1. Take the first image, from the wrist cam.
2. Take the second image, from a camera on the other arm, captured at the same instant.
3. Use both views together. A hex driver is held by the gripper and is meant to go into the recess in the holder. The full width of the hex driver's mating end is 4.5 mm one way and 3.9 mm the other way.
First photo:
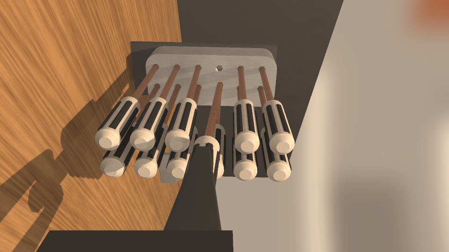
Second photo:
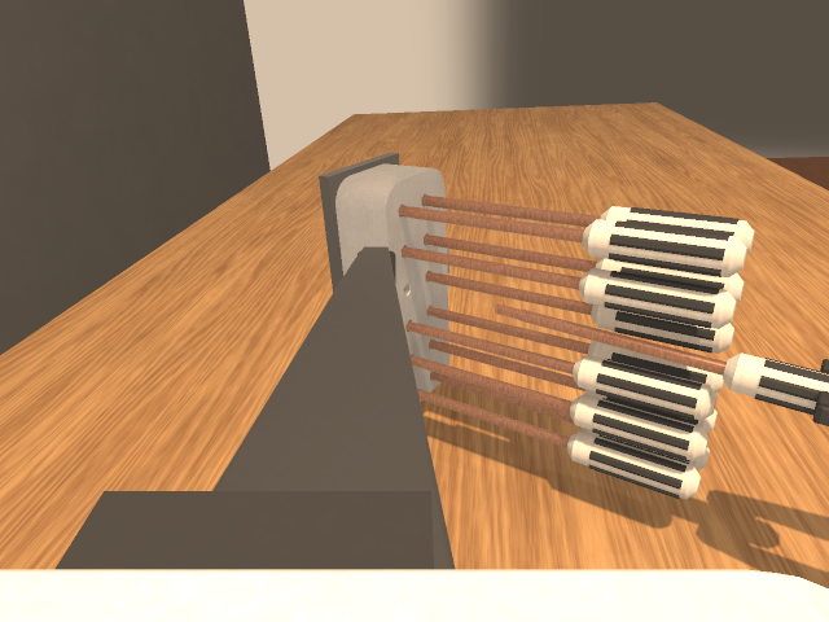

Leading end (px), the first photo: (220,84)
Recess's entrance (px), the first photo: (219,68)
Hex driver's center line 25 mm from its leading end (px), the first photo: (217,98)
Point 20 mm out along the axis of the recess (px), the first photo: (218,76)
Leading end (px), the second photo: (496,308)
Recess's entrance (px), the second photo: (407,289)
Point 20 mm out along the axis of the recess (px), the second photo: (447,298)
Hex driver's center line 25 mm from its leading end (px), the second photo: (558,324)
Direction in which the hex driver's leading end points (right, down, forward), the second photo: [-0.84, -0.24, 0.49]
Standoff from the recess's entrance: 43.8 mm
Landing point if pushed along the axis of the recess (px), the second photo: (403,288)
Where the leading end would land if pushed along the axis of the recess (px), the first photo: (221,65)
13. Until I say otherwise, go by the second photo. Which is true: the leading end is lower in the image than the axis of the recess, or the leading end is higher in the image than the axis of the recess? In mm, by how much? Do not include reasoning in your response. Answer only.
Higher, 0.5 mm
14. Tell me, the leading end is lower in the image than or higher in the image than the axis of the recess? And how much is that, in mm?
Higher, 0.5 mm
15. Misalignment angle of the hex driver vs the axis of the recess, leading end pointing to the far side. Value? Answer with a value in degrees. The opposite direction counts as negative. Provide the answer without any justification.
-2
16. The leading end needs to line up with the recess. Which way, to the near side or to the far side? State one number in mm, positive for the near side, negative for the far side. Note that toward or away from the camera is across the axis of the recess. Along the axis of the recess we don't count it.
-3.0
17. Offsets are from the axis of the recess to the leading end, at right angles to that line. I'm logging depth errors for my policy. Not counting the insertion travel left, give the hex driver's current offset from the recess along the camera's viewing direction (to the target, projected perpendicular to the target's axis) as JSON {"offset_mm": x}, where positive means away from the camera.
{"offset_mm": -3.0}
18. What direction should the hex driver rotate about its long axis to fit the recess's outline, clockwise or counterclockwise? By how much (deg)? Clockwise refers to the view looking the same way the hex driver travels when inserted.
Can't tell exactly from this view: probably between 11° clockwise and 33° counterclockwise. A closer look or another angle would help.
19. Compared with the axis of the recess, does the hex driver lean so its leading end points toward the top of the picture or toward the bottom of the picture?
Up
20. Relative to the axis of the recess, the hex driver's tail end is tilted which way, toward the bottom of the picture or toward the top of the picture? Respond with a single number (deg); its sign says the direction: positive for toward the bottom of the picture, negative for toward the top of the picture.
2
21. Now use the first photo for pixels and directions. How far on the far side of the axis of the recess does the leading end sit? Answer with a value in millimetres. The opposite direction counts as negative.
-2.5
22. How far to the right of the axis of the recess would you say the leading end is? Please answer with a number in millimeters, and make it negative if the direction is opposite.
1.7
